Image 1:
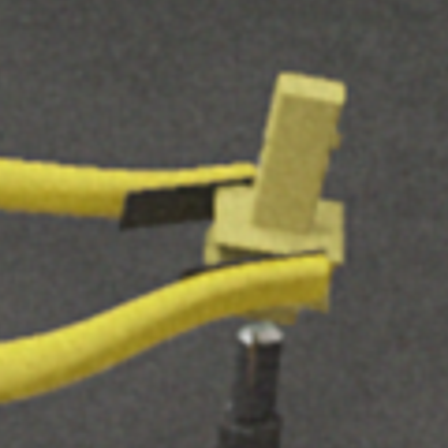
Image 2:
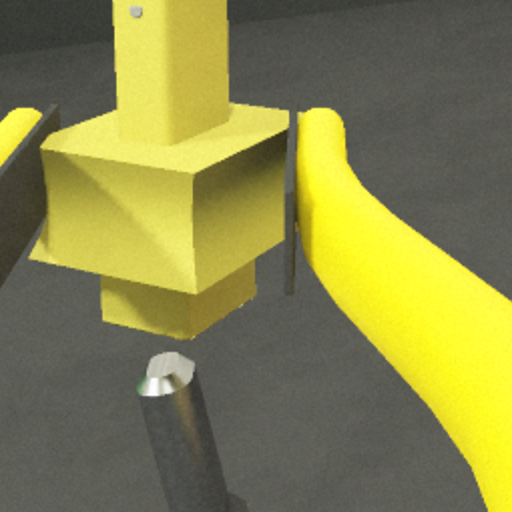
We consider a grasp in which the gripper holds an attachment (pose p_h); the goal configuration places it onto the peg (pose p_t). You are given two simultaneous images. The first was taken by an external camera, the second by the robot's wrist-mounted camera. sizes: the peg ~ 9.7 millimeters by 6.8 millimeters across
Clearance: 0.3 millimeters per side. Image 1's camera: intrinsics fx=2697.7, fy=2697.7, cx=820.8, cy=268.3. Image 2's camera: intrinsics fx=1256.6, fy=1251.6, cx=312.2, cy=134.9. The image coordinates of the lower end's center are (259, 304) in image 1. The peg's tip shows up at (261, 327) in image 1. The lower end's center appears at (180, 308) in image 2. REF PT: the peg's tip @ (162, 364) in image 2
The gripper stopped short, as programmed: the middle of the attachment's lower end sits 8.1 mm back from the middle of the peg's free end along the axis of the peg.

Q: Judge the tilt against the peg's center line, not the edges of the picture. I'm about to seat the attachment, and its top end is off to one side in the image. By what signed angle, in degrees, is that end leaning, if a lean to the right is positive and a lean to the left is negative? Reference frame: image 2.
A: 12°

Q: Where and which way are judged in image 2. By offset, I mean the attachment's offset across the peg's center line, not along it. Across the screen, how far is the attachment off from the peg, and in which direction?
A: 3.7 mm to the right

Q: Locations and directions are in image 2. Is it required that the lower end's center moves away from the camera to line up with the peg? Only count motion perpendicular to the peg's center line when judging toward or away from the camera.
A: yes

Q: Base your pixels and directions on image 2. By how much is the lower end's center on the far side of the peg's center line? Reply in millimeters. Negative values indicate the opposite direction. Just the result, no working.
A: -4.5

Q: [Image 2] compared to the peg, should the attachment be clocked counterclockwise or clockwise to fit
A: counterclockwise

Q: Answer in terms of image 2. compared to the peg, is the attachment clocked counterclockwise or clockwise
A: clockwise

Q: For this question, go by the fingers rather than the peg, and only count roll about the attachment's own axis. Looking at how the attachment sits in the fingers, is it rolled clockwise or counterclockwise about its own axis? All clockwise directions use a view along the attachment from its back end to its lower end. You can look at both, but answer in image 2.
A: clockwise

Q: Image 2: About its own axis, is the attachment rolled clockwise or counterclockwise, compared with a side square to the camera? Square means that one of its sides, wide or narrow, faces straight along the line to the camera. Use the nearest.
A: clockwise
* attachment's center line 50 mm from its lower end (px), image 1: (306, 108)
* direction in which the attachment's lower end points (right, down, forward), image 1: [-0.30, 0.80, 0.52]
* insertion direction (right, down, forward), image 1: [-0.17, 0.90, 0.39]
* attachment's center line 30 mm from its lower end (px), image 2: (173, 55)
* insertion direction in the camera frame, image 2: [0.21, 0.94, 0.26]
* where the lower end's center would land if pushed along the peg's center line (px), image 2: (197, 370)
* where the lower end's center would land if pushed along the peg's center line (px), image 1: (256, 339)

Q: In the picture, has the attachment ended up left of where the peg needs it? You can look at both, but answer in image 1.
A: Yes

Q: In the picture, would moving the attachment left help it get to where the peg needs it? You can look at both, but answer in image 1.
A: No
